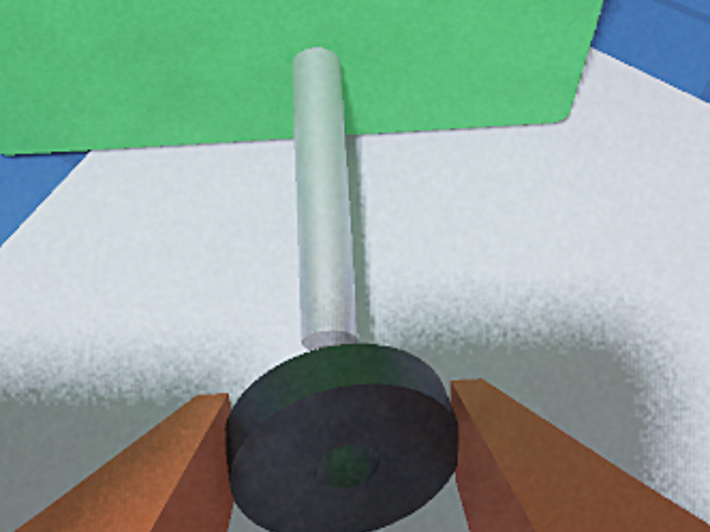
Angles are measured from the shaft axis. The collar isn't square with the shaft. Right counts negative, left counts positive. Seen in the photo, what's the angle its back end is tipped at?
-9°
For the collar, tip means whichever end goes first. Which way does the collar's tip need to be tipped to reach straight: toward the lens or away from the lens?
Toward the lens, by 23°.
